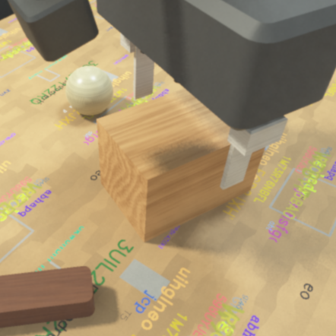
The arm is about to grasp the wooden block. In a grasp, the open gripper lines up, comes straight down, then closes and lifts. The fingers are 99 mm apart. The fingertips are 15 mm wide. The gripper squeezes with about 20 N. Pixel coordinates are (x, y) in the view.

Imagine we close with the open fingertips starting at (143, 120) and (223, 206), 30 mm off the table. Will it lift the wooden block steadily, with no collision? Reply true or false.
true
